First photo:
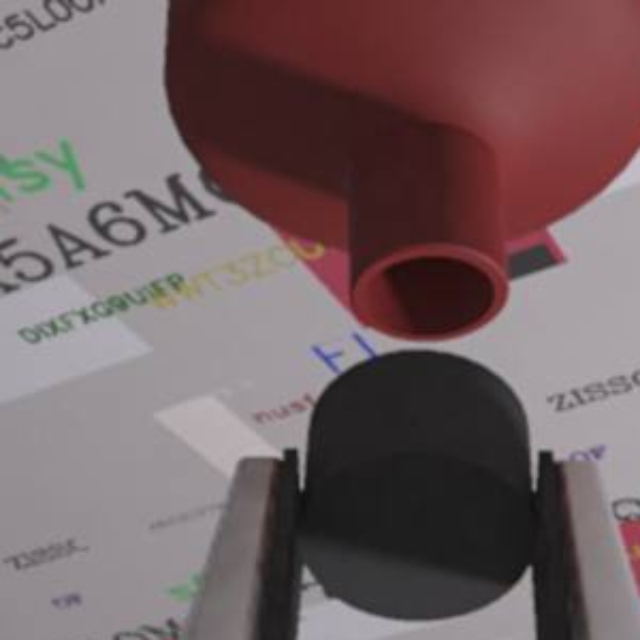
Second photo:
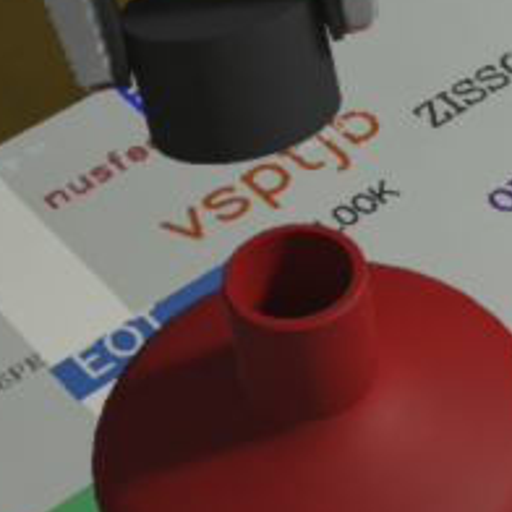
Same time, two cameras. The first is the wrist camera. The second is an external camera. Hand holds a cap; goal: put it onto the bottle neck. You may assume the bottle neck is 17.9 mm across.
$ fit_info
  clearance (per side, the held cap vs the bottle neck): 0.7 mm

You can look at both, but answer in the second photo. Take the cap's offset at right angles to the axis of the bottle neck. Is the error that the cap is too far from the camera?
Yes

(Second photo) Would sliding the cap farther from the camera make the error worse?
Yes

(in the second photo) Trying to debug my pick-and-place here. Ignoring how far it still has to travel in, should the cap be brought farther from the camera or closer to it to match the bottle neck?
Closer

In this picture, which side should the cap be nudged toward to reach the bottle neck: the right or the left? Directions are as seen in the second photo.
It should be nudged toward the right.

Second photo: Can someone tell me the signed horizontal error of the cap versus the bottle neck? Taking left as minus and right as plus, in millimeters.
-2.3 mm

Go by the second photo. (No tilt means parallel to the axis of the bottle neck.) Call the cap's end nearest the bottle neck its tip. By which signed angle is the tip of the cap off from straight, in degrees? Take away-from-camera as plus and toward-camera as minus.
-17°

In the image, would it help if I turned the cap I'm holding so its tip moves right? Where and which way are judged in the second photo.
No
